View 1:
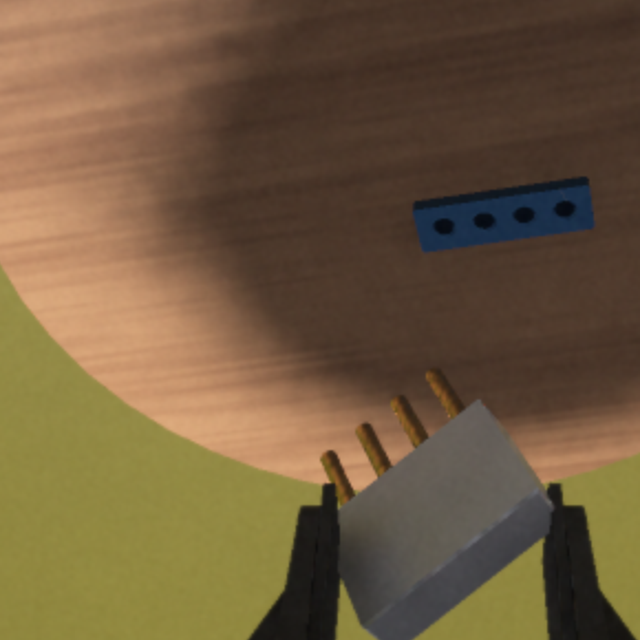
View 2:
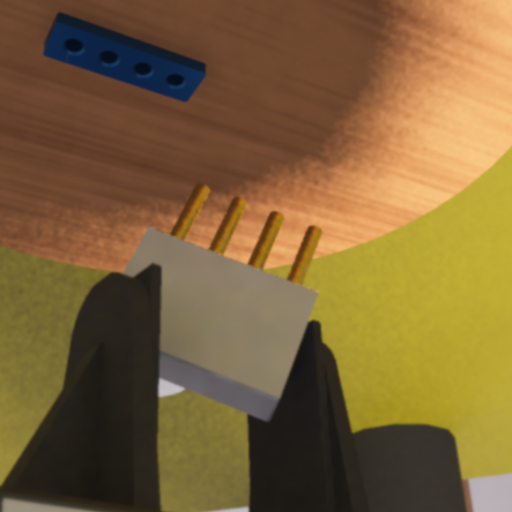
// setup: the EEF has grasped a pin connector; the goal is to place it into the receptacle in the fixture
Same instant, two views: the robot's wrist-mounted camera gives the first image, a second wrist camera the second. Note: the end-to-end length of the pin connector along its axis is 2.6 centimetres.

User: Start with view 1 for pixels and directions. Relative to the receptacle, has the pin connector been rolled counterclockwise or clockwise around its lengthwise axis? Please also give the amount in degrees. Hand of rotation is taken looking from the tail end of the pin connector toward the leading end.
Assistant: Counterclockwise, 21 degrees
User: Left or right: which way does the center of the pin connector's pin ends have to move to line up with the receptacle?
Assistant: Right
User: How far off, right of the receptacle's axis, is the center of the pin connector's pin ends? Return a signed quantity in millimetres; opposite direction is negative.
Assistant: -14.7
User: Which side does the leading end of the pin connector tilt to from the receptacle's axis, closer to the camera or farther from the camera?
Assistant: Farther
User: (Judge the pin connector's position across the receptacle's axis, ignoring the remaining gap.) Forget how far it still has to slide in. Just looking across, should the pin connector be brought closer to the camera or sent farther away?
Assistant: closer
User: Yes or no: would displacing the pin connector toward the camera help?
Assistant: Yes
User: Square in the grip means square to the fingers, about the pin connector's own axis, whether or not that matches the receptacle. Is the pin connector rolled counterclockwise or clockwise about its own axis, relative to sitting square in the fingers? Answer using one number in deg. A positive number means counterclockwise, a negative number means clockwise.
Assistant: 33
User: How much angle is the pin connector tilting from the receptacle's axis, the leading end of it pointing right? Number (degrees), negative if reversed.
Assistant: -21
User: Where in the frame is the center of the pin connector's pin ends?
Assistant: [381, 416]
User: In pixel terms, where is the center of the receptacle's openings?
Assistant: [504, 219]
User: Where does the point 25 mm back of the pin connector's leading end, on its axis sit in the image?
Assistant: [463, 569]
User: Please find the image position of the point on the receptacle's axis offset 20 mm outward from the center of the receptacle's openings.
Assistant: [511, 328]
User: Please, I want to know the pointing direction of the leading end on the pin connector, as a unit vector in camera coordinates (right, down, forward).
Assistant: [-0.36, -0.45, 0.82]
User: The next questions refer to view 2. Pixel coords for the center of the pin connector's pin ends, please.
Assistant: [258, 209]
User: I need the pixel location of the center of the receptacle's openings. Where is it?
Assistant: [125, 64]
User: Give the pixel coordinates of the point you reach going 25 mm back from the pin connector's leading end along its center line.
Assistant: [184, 370]
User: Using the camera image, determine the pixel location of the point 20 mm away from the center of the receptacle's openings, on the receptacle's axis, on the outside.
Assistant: [119, 181]
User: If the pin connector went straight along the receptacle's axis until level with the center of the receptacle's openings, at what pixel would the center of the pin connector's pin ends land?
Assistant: [251, 68]
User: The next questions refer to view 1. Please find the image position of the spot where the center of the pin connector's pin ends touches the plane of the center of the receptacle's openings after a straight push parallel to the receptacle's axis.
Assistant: [388, 280]
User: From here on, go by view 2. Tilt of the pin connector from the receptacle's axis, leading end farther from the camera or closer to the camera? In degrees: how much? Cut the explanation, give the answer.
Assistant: Farther, 7 degrees
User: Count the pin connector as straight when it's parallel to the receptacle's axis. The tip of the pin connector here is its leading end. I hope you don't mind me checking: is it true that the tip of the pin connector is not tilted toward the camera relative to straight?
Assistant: Yes
